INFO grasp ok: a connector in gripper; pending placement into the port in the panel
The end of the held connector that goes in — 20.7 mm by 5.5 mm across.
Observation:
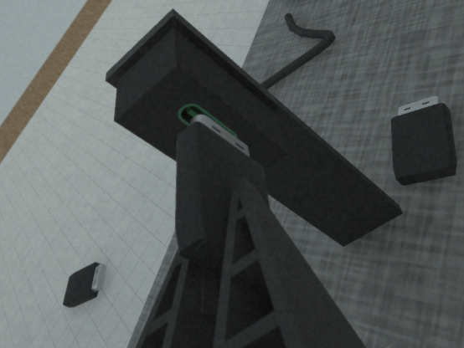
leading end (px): [220, 135]
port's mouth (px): [208, 127]
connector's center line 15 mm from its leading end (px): [223, 176]
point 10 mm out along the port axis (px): [211, 149]
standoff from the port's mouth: 11.2 mm
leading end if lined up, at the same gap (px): [212, 152]
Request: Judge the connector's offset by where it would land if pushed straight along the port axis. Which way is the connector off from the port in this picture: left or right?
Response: right
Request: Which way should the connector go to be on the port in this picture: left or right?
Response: left
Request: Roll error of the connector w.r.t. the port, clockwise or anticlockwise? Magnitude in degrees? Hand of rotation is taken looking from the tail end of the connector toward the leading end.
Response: anticlockwise, 1.4°
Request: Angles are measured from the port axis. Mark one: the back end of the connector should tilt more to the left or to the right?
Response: right
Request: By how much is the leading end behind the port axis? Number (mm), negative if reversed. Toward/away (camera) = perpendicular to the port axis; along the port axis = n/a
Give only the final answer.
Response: -5.7
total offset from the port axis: 6.4 mm
